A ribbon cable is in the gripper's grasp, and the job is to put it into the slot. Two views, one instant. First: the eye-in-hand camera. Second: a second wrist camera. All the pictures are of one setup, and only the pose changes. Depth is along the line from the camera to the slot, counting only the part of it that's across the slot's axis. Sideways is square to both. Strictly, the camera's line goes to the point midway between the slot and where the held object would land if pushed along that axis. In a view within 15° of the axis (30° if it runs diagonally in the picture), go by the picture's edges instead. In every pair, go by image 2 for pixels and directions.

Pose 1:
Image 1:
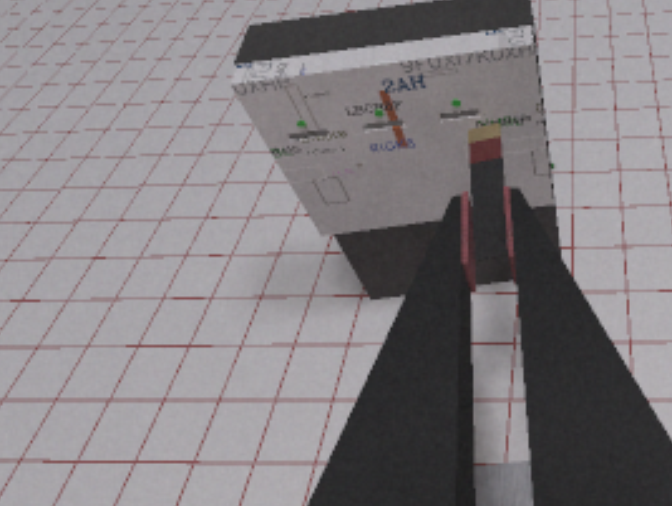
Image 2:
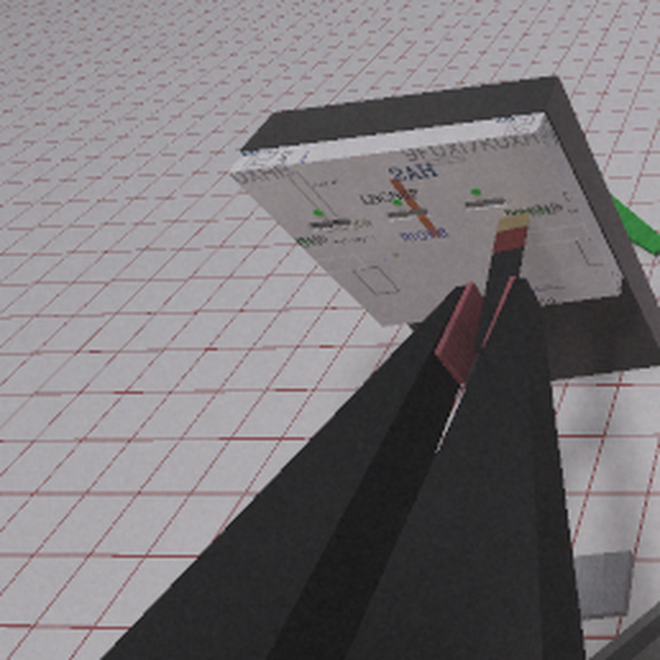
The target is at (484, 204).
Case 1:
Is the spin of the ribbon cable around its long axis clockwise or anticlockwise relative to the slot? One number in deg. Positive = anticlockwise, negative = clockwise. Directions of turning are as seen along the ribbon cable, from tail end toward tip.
9
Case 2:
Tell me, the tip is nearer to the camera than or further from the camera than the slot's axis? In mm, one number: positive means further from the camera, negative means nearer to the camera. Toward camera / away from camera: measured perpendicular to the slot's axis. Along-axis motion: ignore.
0
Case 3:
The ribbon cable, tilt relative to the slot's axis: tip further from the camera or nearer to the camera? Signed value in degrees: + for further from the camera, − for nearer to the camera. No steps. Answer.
-10
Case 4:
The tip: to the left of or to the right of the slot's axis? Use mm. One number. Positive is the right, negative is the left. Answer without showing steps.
7
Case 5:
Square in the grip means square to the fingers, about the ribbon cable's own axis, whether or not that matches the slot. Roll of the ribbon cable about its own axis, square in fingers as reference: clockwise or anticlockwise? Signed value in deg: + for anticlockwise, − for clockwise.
9
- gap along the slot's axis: 0 mm

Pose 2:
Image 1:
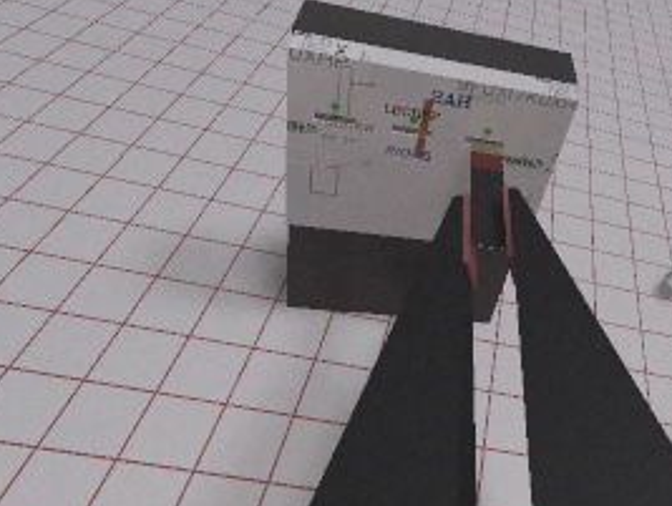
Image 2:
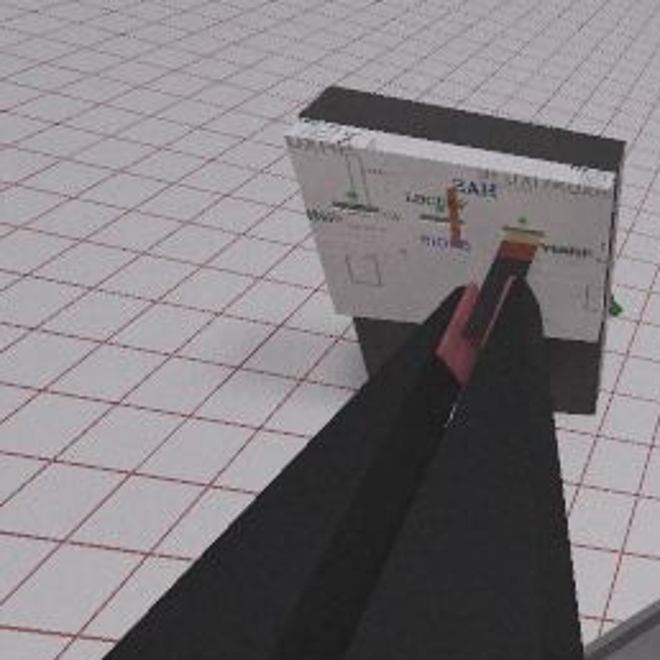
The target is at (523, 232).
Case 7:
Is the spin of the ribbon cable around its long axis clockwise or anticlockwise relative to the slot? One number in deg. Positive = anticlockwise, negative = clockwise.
0
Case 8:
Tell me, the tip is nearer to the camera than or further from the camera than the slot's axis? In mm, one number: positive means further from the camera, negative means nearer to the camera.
0
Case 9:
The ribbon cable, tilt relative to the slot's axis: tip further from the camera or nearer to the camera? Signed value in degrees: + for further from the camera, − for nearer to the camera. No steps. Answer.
0
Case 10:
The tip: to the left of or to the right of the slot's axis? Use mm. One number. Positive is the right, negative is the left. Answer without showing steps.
0
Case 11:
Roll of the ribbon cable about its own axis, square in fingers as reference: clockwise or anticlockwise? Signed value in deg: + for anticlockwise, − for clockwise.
-22
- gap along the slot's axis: 1 mm
